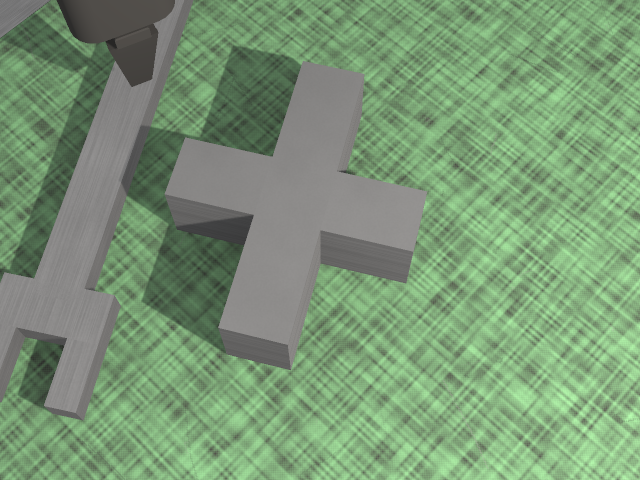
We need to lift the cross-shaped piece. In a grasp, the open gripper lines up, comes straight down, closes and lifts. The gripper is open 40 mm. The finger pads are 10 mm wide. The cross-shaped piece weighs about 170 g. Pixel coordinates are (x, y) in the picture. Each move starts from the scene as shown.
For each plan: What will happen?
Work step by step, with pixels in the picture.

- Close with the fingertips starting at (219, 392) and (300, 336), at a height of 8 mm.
Way in: a finger hits the cross-shaped piece at (299, 303).
Answer: A finger hits the cross-shaped piece on the way in.

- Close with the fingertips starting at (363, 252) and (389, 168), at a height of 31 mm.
Way in: clear.
The fingers overlap it by 3 mm from their tips.
Width at the pads: 27 mm
Once gripped, the pads press on it head-on.
Weight: about 170 g
Center of mass: (297, 211), 33 mm horizontally from the middle of where it's gripped
The pads can hold that.
Answer: It's held firmly, and lifts cleanly.

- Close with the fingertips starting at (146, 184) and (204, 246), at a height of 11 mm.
Way in: clear.
The fingers overlap it by 24 mm from their tips.
They meet a corner or a slope.
That's too steep for friction to hold.
Answer: It slips out as the fingers close.
